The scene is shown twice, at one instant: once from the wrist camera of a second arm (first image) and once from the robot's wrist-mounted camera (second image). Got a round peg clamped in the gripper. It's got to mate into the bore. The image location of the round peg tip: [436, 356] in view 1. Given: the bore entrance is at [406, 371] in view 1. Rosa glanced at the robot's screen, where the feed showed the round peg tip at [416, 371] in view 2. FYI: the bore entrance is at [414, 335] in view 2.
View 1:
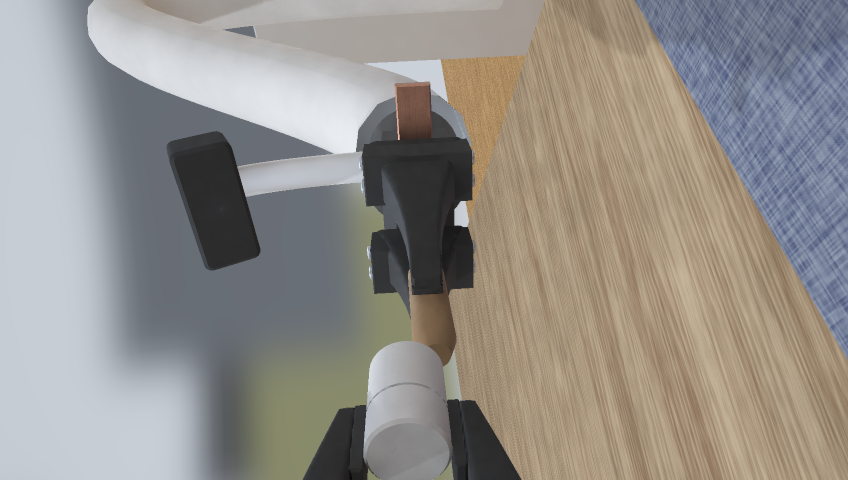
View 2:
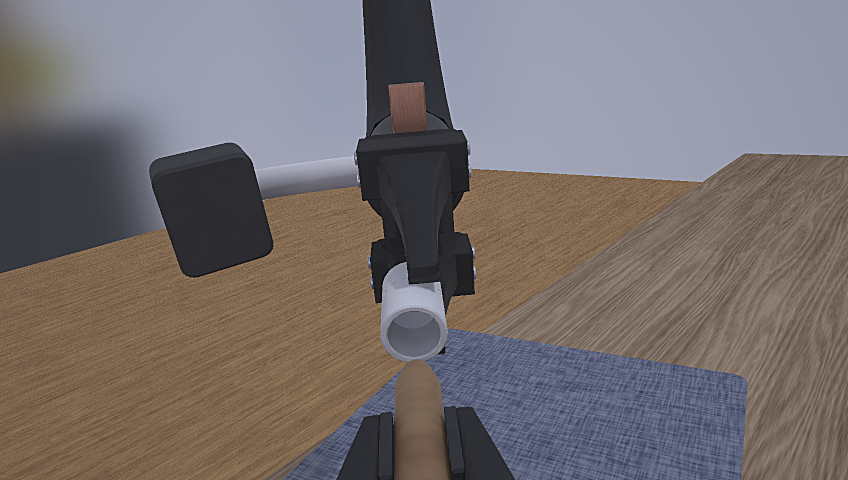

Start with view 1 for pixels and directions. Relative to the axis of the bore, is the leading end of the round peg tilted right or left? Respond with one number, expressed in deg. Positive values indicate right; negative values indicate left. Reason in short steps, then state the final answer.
Leading end at [436, 356]
20 mm back along its center line: [430, 309]
If it were straight, that would be at [431, 309]
The difference has a component of 1.3 px left
At about 3.99 px/mm, that's 1.3 / 3.99 = 0.3 mm
Its rear end leans asin(0.3 / 20) = 1° that way, so its leading end points right
Answer: 1
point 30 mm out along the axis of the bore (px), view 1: [404, 300]
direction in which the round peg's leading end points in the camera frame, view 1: [0.06, 0.40, -0.91]
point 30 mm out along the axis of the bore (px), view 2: [418, 425]
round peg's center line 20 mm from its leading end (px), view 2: [420, 431]
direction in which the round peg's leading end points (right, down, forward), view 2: [-0.04, -0.38, 0.93]
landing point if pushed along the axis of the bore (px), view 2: [416, 359]
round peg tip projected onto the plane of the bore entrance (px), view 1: [438, 368]
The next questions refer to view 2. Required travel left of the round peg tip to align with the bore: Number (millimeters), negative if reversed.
0.2
